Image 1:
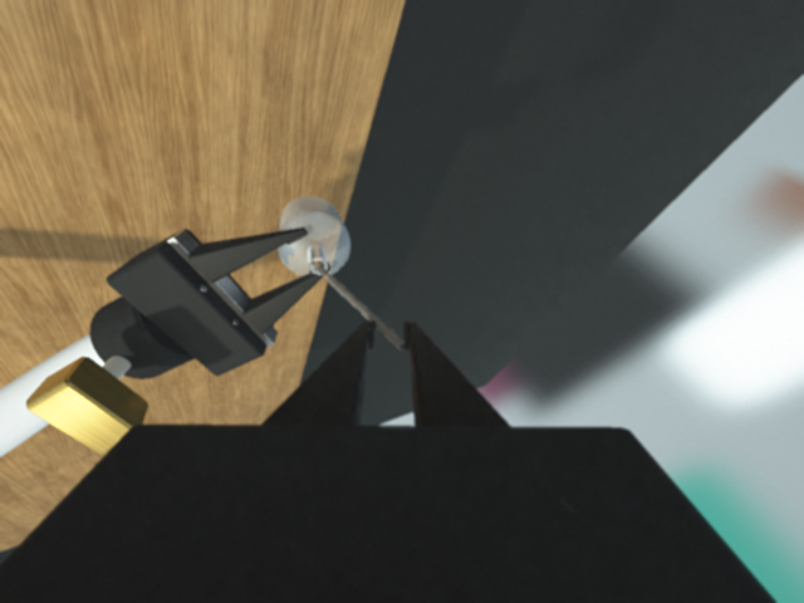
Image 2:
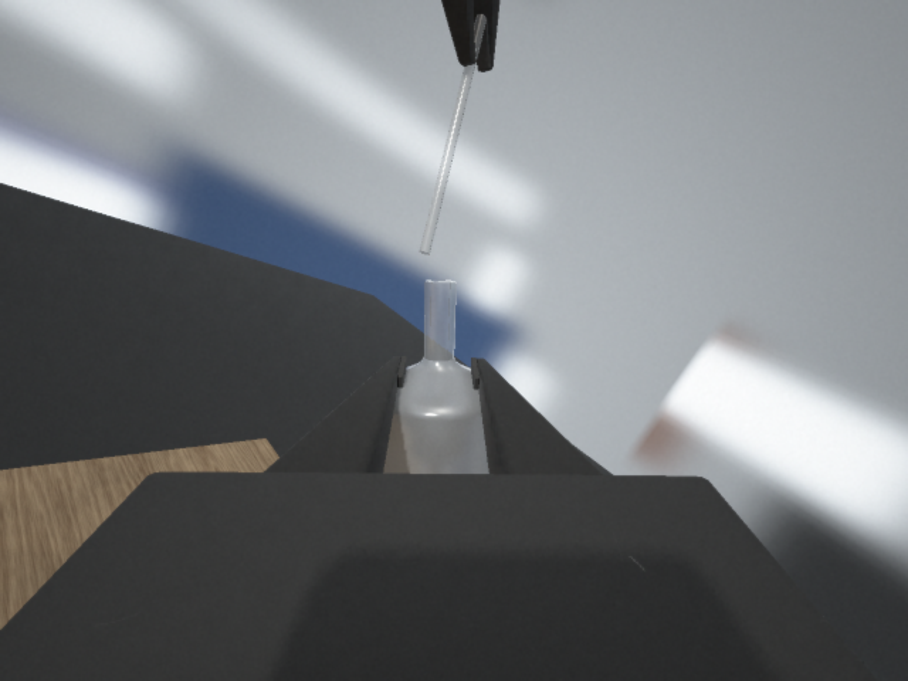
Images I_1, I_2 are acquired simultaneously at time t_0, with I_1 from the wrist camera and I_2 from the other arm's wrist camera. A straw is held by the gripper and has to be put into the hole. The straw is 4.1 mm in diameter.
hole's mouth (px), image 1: (318, 266)
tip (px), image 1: (314, 264)
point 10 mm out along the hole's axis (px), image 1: (319, 271)
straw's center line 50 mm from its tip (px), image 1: (351, 298)
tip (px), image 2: (424, 253)
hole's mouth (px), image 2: (440, 280)
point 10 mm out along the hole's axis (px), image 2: (441, 254)
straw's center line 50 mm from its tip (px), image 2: (454, 130)
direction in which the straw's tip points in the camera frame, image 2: [-0.23, 0.97, -0.05]
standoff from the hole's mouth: 1.05 cm
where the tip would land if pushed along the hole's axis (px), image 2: (424, 280)
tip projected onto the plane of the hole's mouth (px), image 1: (313, 258)
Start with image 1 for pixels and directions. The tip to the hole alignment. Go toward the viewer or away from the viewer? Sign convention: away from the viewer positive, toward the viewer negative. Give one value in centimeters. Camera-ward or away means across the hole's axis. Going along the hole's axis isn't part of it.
0.59
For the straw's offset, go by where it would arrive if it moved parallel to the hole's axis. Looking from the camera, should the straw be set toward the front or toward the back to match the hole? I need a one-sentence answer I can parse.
It should be set toward the back.
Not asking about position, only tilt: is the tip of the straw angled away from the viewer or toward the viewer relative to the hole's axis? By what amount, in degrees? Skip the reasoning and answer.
toward, 5.3°
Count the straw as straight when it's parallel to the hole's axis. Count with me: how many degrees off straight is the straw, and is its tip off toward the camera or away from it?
5.3 degrees, toward the camera.
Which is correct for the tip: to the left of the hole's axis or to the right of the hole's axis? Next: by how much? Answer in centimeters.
left, 0.27 cm
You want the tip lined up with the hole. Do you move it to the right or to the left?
right
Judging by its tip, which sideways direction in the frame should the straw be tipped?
Right
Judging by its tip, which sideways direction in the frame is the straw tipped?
Left
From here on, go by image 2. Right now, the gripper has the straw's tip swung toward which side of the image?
Left
